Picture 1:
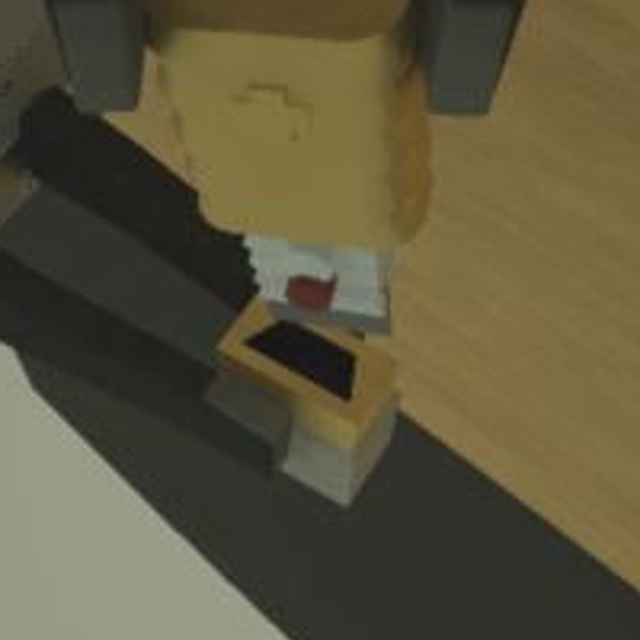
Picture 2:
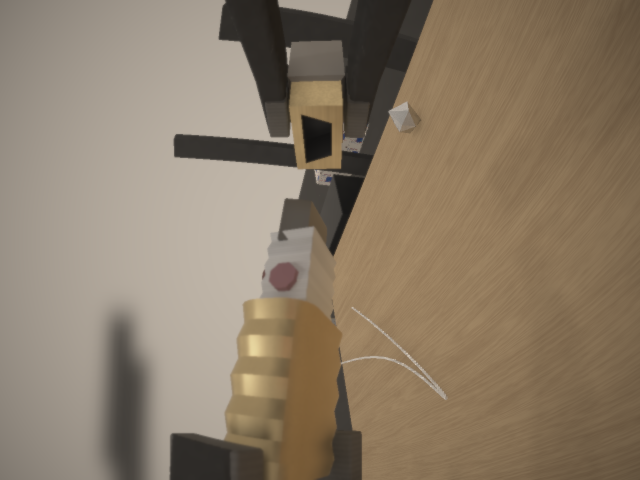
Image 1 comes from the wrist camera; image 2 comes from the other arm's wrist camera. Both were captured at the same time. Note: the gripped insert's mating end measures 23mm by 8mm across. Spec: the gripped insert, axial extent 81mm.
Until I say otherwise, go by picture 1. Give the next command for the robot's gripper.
Swing the gripped insert's tail end 8° to the right, pivoting on its tip. Turn it 18° clockwise, as seen from its tail end. Move the gripped insert 5 mm to the left and 6 mm further from the camera. Then slide it straight in.
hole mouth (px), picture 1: (308, 354)
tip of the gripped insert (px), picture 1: (336, 310)
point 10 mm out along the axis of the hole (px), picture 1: (309, 330)
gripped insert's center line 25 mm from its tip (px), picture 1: (323, 234)
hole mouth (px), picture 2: (317, 140)
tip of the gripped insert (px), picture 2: (309, 216)
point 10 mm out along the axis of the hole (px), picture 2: (317, 160)
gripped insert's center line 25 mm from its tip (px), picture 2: (301, 281)
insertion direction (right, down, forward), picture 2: [0.00, -0.89, 0.45]
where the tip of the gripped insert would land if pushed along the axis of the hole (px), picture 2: (310, 153)
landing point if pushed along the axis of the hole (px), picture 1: (329, 381)
